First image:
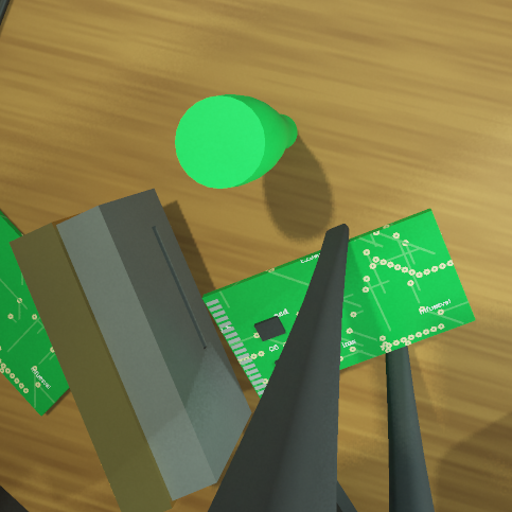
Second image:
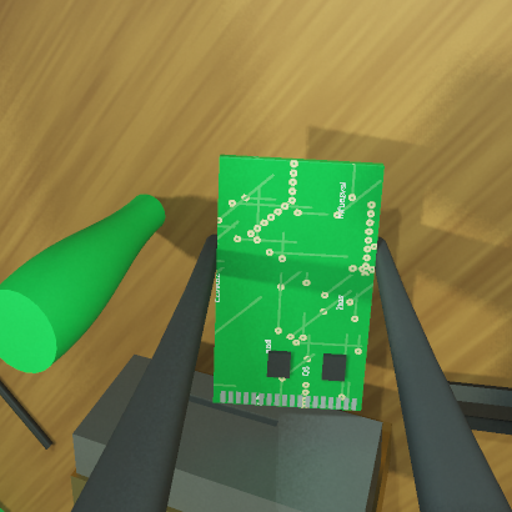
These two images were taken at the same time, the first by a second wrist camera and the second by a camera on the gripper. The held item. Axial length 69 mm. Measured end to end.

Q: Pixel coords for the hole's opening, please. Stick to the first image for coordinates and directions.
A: [179, 286]
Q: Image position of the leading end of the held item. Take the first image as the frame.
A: [232, 348]
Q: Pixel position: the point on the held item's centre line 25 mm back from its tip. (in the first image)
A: [310, 319]
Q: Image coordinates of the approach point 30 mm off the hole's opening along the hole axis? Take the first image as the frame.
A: [269, 246]
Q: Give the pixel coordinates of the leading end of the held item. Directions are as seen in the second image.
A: [287, 404]
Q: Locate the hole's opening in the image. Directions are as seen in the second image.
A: [211, 404]
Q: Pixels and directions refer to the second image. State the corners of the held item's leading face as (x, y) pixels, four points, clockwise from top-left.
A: [214, 397], [360, 406], [360, 411], [213, 403]
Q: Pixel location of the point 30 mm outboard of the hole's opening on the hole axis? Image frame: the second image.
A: [207, 310]
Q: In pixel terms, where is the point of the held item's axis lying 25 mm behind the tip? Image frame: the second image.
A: [292, 322]
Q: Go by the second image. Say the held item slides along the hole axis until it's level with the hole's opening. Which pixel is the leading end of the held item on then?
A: [287, 429]
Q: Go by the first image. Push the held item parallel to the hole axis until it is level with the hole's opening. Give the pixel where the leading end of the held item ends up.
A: [208, 358]
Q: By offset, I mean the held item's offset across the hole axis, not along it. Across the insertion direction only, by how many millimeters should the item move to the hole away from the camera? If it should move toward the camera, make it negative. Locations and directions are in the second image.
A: +10 mm
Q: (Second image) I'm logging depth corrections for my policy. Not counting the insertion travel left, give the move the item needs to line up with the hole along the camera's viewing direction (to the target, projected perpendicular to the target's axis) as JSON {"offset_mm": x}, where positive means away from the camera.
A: {"offset_mm": 10}
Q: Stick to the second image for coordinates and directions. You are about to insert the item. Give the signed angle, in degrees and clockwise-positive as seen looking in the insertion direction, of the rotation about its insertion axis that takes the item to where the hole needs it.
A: +17.4°
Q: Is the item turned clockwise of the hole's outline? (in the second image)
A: No.
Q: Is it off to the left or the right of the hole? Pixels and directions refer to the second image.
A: right
